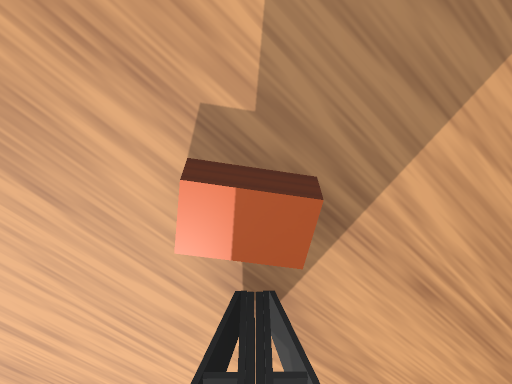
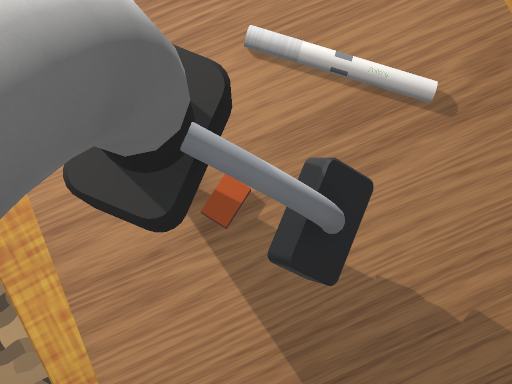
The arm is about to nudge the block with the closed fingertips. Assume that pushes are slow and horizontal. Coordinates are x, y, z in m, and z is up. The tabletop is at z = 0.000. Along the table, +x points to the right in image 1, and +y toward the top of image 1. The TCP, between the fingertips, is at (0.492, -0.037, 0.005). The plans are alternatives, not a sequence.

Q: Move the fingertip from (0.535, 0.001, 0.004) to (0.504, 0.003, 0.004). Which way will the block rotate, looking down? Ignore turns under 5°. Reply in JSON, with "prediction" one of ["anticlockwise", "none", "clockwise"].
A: {"prediction": "anticlockwise"}

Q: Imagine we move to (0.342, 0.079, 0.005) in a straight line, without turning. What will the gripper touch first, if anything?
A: The block

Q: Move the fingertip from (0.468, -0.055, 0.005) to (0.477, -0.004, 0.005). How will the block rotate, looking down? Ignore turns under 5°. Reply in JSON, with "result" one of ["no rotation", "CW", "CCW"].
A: {"result": "CW"}
